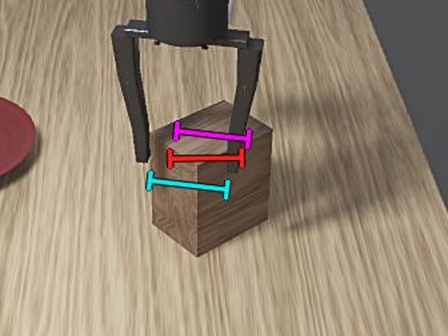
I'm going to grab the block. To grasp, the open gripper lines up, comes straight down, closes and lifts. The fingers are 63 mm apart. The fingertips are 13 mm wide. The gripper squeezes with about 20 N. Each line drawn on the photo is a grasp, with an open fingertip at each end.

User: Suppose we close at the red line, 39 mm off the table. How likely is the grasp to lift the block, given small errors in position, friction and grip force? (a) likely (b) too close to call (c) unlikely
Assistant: c
